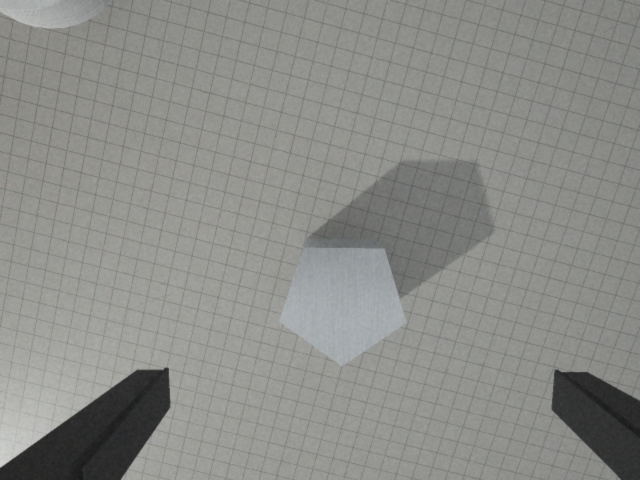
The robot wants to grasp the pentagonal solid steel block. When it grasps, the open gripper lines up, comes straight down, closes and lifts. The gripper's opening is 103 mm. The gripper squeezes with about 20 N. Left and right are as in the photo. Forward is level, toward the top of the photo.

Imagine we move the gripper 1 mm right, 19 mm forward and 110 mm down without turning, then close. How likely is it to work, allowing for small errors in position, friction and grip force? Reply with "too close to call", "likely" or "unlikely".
too close to call
